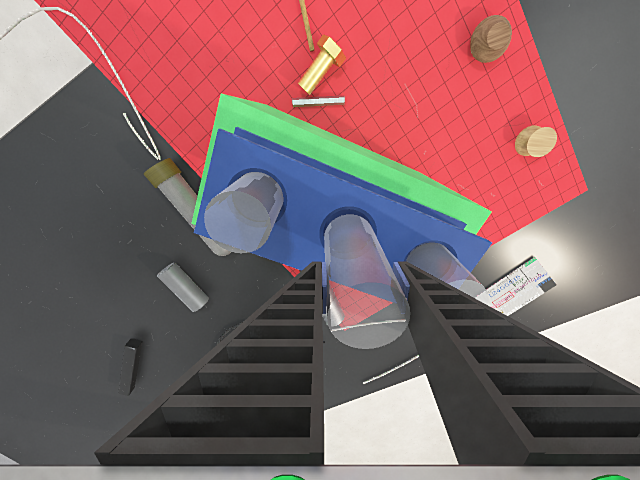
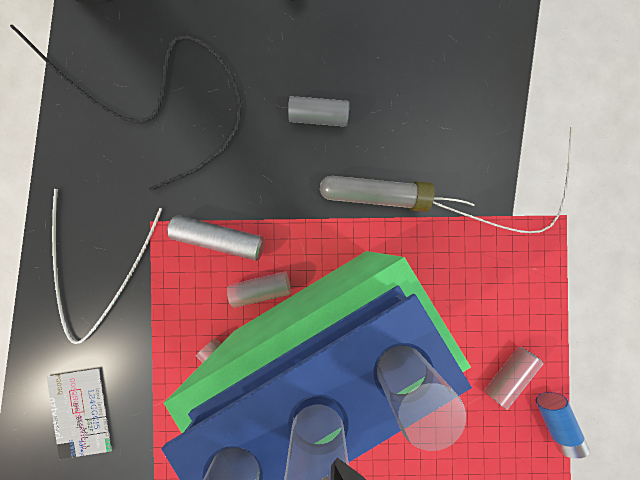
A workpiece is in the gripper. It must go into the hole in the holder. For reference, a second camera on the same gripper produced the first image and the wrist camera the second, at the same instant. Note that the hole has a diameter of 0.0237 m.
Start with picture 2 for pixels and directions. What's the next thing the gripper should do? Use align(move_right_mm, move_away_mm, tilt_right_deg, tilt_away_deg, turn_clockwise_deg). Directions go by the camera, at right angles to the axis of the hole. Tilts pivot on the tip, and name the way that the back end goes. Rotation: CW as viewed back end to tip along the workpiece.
align(0.2, 0.2, 0, 0, 0)

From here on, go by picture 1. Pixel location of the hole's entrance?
(348, 234)

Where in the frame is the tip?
(348, 237)

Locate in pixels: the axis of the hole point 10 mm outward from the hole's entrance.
(350, 242)

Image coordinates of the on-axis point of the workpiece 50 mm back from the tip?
(364, 301)

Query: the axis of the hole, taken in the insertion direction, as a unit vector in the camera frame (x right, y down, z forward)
[0.00, -0.42, 0.91]

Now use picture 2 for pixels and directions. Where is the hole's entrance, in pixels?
(318, 424)

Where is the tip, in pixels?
(317, 429)

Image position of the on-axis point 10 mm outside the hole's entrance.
(318, 440)

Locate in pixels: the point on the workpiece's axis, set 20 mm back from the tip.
(317, 465)

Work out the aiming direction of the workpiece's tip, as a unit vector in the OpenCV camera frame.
[-0.01, 0.00, 1.00]

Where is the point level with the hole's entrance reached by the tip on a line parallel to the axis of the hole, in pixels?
(317, 424)

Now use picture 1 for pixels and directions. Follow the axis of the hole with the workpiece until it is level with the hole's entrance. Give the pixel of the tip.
(348, 234)
